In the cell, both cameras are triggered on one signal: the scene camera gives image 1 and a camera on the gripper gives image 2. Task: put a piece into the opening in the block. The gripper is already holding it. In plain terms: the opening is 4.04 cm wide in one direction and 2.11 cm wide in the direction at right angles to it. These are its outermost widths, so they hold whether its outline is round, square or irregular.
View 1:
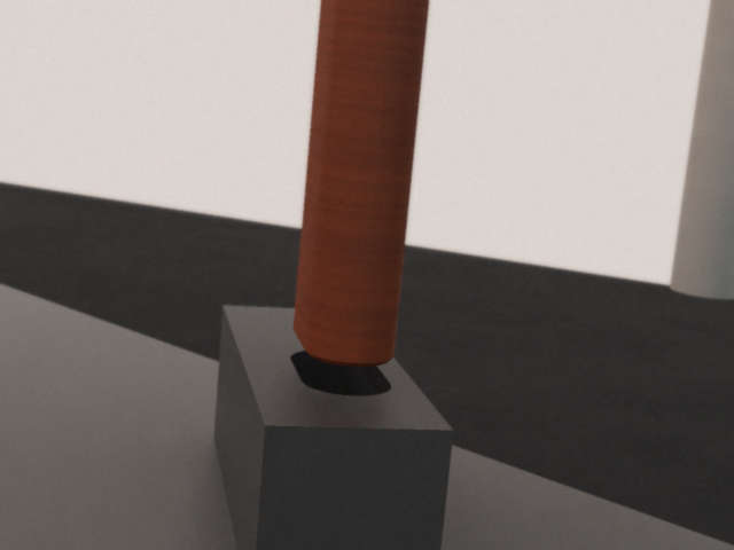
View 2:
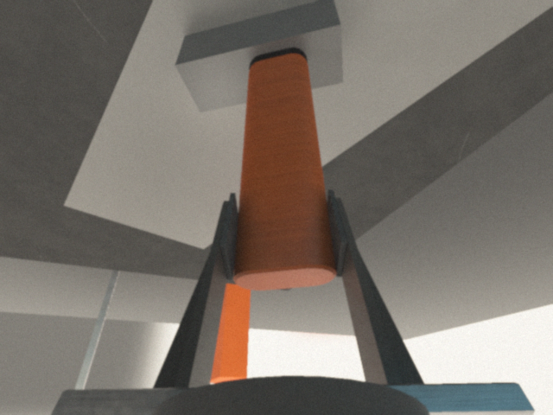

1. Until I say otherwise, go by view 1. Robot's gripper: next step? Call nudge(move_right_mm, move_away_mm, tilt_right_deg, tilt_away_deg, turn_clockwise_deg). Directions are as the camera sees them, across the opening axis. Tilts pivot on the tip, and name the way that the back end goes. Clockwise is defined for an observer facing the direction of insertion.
nudge(0.0, 0.0, 0, 0, 0)

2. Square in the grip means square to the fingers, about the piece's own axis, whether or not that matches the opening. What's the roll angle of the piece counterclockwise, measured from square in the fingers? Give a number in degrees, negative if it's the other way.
11

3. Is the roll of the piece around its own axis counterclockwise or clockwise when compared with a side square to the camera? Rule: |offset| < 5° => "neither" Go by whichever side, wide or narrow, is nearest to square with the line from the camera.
Counterclockwise
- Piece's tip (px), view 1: [341, 345]
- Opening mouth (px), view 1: [339, 371]
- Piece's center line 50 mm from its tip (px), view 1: [360, 135]
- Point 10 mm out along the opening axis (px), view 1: [342, 330]
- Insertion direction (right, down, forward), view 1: [-0.09, 0.98, 0.18]
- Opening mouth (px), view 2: [278, 66]
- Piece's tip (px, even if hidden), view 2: [278, 71]
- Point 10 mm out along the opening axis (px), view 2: [278, 74]
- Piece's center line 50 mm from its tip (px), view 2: [279, 120]
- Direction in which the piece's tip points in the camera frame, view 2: [-0.01, -0.82, 0.57]
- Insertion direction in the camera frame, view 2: [-0.01, -0.83, 0.56]
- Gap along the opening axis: 6.5 mm
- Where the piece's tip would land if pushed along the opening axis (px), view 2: [278, 66]
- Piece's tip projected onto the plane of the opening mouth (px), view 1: [339, 371]
